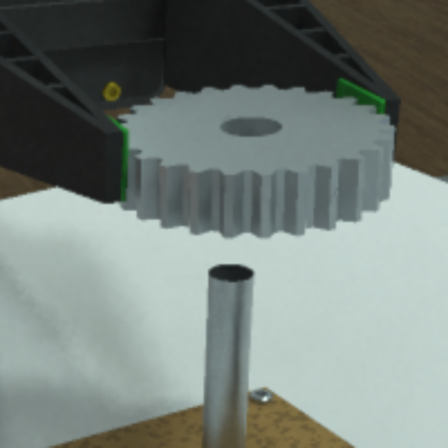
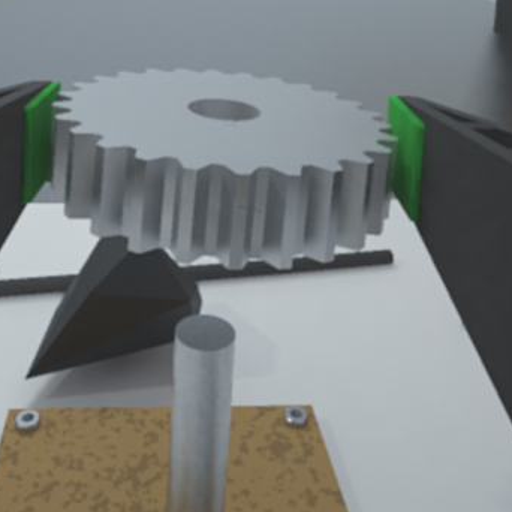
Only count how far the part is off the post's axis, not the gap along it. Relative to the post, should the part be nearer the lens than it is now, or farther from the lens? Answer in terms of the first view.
Farther
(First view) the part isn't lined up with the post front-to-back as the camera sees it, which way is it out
forward, toward the camera
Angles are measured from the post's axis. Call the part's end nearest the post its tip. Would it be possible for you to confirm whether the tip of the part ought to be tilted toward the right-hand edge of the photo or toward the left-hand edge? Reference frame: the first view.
It ought to be tilted toward the left-hand edge.
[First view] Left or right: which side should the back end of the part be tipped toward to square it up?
Right
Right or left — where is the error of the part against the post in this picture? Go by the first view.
Right
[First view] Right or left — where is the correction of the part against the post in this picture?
Left
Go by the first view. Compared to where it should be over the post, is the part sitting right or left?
right
